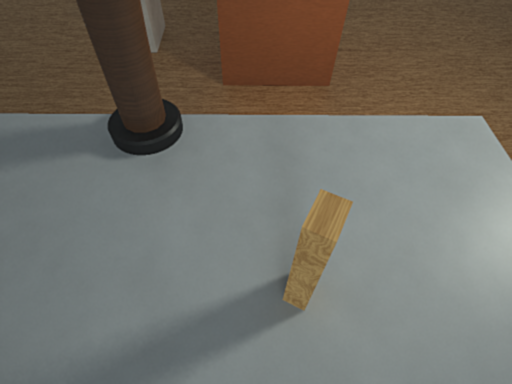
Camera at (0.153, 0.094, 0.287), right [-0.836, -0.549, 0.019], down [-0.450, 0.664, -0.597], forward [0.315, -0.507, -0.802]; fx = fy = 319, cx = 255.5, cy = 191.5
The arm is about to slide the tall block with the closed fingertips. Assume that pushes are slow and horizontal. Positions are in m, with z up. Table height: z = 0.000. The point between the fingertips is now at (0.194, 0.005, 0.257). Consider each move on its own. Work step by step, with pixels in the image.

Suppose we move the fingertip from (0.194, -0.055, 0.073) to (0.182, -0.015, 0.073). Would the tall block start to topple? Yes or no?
Center of mass: (311, 260)
Path: (308, 204) to (298, 249)
The push is 0.073 m up, and the edge of the base is 0.019 m past the center of mass.
Tipping takes table friction over about 0.3, and most tables have more.
Answer: Yes

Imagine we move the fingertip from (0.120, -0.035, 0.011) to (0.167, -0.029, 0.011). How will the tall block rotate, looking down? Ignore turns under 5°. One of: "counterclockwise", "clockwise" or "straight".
Center of mass: (311, 260)
Path: (363, 300) to (311, 276)
Looking along the push, its line passes 0.012 m right of the center of mass.
Pushing on the right turns it counterclockwise.
Answer: counterclockwise

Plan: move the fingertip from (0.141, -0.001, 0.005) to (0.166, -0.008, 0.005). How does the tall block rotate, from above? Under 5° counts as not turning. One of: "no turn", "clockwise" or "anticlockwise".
Center of mass: (311, 260)
Path: (322, 322) to (300, 298)
Looking along the push, its line passes 0.007 m left of the center of mass.
Pushing on the left turns it clockwise.
Answer: clockwise

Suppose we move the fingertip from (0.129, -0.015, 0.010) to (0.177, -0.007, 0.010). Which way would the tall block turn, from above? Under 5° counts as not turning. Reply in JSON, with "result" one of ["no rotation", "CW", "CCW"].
Center of mass: (311, 260)
Path: (344, 314) to (290, 290)
Looking along the push, its line passes 0.008 m left of the center of mass.
Pushing on the left turns it clockwise.
Answer: {"result": "CW"}
